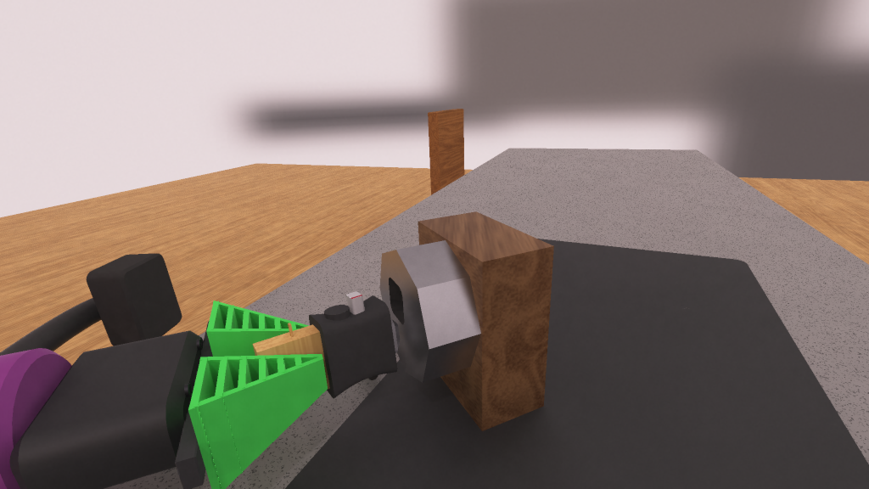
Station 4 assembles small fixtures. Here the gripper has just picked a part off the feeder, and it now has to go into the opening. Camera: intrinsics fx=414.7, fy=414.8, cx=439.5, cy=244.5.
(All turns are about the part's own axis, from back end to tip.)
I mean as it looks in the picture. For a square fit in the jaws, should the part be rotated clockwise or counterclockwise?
Clockwise
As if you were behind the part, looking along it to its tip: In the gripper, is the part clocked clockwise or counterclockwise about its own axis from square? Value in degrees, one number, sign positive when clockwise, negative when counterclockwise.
-6.4
